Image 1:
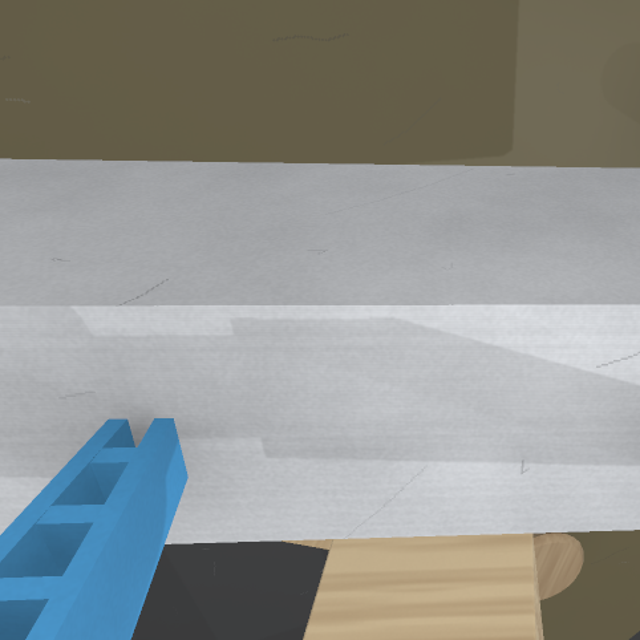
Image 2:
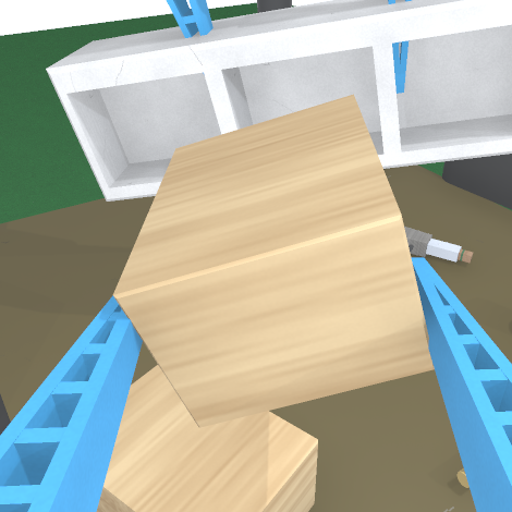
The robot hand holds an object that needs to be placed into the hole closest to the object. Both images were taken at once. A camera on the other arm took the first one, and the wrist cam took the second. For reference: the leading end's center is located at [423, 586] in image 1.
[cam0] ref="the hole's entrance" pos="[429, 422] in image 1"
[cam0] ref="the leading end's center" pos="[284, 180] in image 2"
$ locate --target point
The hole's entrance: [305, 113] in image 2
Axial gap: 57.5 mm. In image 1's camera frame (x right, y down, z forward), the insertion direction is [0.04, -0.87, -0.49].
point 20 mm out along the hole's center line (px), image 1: [429, 488]
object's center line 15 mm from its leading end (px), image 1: [431, 621]
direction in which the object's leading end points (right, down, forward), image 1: [-0.11, -0.87, -0.49]
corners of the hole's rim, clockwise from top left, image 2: [221, 69], [372, 46], [383, 154], [248, 170]
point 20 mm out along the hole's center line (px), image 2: [300, 131]
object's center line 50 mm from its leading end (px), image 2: [285, 261]
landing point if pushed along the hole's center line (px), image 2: [302, 118]
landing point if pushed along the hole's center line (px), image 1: [421, 417]

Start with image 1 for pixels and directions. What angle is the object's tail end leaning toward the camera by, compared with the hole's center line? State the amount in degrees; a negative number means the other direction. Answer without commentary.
1

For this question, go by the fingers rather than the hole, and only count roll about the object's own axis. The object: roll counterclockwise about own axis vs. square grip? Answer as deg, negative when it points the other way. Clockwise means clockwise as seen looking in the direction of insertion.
17

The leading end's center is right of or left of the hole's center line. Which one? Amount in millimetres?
left, 2 mm

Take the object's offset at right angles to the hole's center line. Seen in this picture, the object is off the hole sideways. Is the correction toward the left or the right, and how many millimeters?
Toward the right, 2 mm

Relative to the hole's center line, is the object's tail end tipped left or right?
right

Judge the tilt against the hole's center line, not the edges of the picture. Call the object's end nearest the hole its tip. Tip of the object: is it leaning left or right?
Left.

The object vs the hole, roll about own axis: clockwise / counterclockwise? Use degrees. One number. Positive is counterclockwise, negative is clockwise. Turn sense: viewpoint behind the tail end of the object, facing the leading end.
6

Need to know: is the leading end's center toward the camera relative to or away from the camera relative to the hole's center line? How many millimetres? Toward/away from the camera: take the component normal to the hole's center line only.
away, 2 mm

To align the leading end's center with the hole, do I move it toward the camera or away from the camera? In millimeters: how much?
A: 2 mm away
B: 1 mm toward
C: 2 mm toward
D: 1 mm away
C

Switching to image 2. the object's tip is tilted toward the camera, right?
no

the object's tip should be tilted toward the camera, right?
yes
